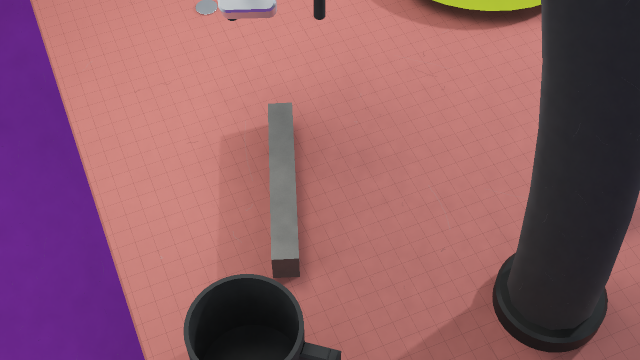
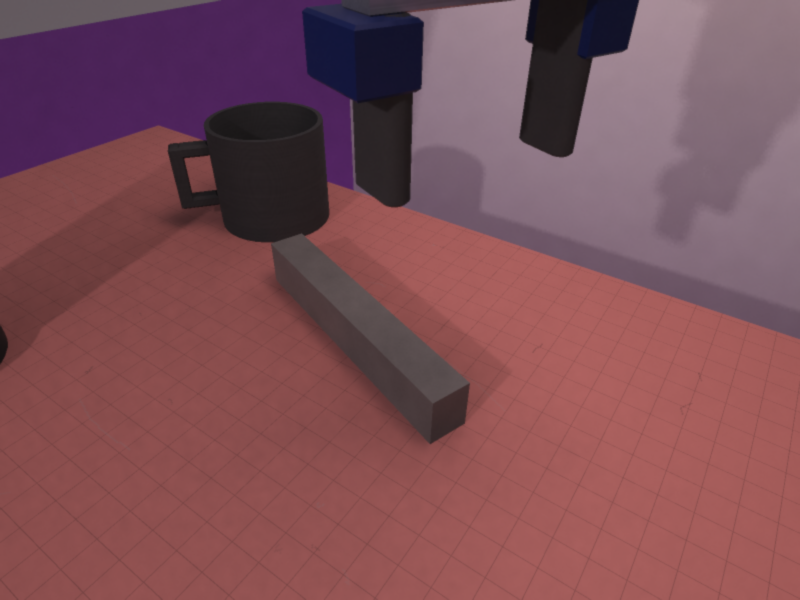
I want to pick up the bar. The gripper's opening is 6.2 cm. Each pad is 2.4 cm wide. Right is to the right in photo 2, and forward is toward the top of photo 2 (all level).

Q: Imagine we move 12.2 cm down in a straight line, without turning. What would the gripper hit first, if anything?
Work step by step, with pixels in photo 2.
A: Path of the gripper's tip: [470, 167] to [447, 407]
Height above the table: 14.3 cm to 2.1 cm
Nothing is in the way.
Answer: Nothing
